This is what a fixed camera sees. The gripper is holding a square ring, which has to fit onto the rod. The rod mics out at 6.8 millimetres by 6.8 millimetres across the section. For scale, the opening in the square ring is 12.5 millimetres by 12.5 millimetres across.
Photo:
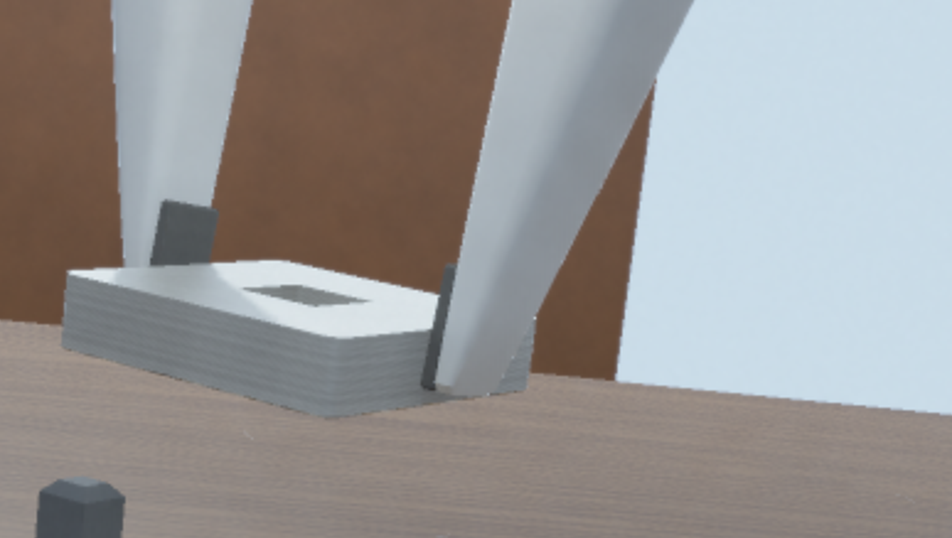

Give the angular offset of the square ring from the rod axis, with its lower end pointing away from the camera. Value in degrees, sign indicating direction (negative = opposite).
1
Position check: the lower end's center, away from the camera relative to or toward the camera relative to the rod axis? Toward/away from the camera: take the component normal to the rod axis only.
Away
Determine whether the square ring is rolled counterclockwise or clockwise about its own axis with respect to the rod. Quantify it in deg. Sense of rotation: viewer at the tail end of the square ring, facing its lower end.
Clockwise, 2 degrees
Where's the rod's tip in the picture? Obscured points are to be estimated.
x=83, y=481
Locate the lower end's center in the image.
x=297, y=369
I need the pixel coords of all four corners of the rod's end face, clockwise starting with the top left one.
x=58, y=479, x=82, y=475, x=108, y=482, x=84, y=486
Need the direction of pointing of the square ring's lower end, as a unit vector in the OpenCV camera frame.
[-0.12, 0.97, 0.22]
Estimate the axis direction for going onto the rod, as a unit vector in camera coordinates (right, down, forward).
[-0.11, 0.97, 0.20]
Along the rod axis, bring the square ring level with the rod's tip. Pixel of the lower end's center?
x=289, y=441
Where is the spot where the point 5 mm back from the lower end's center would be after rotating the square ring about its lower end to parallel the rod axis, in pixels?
x=301, y=330
